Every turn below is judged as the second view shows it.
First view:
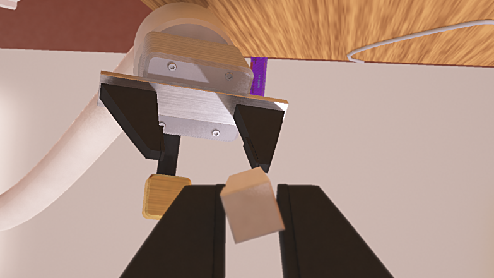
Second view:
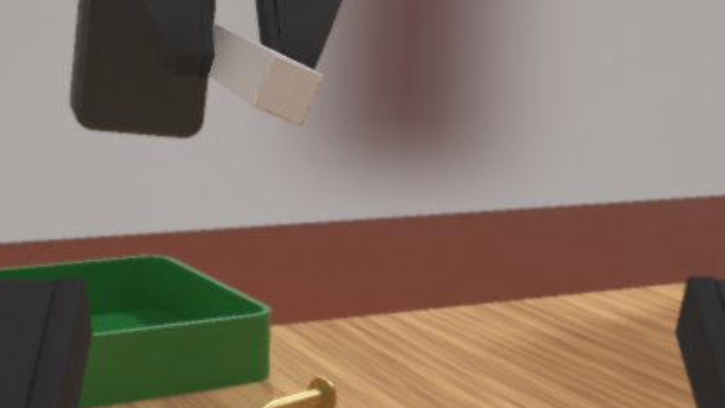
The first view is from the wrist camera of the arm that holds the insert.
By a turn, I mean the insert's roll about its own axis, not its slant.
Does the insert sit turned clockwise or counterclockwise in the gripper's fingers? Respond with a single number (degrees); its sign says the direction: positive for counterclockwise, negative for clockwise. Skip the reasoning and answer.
-17
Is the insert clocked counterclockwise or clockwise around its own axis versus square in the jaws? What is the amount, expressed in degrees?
17° clockwise
